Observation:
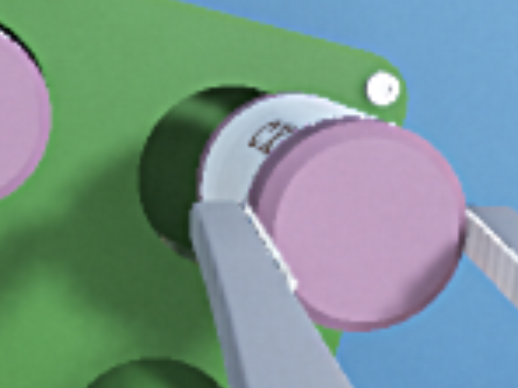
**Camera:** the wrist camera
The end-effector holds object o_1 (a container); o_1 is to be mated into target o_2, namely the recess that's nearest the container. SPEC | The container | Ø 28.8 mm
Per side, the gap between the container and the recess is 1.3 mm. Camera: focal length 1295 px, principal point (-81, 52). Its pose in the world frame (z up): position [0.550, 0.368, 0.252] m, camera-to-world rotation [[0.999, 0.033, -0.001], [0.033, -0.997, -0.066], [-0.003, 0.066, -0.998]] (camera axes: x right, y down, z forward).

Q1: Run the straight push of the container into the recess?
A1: Not yet. Move the container 5.7 mm left and 1.5 mm down in the image. Then push it straight in.
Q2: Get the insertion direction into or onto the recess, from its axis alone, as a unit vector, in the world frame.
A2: [0.00, 0.00, -1.00]
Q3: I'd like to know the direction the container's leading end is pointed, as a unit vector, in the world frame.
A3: [-0.03, 0.02, -1.00]
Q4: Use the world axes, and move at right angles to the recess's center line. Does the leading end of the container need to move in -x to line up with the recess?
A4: yes
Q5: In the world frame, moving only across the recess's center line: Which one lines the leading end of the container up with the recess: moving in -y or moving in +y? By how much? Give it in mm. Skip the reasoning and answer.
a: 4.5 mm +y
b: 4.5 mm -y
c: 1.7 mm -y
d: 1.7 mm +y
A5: c
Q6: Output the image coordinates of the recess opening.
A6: (231, 177)
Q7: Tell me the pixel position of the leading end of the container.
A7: (283, 179)
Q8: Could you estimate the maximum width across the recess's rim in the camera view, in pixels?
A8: 187
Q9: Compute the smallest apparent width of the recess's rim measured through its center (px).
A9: 182
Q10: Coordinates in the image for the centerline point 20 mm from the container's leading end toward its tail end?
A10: (325, 205)
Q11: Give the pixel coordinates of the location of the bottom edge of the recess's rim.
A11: (229, 269)
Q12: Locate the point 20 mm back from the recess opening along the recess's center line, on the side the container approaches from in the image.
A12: (262, 199)
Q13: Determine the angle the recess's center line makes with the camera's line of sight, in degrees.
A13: 16
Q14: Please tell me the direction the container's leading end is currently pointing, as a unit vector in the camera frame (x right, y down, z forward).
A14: [-0.03, -0.09, 1.00]
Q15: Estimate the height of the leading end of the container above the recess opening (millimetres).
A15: 10.7
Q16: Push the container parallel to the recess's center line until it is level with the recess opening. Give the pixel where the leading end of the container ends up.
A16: (265, 169)
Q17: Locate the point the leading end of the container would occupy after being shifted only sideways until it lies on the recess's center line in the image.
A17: (246, 188)
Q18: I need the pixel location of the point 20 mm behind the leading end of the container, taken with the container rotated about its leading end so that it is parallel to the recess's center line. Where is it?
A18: (321, 202)
